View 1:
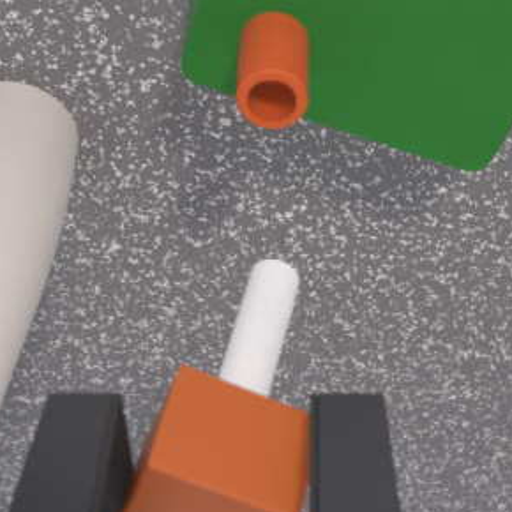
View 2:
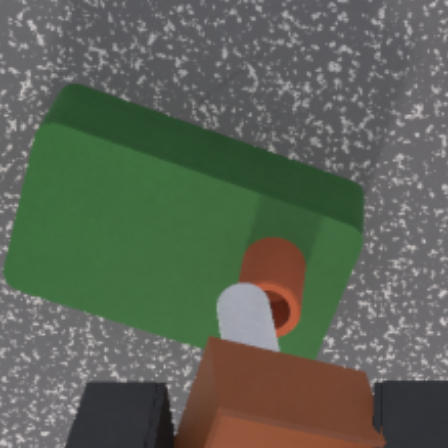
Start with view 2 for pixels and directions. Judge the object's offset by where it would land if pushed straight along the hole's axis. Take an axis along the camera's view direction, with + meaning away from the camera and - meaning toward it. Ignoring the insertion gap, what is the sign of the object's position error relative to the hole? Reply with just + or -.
-
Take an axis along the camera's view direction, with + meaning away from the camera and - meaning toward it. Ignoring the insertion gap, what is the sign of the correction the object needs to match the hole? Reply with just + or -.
+
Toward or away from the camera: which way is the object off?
Toward the camera
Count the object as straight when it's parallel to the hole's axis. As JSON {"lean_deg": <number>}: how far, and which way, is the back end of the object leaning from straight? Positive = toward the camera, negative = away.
{"lean_deg": 3}
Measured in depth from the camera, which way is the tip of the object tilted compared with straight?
Away from the camera
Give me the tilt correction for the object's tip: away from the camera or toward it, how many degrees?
Toward the camera, 3°
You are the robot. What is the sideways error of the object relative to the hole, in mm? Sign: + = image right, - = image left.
-4 mm
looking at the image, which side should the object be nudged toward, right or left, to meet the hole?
right
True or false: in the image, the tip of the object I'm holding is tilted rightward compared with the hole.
False
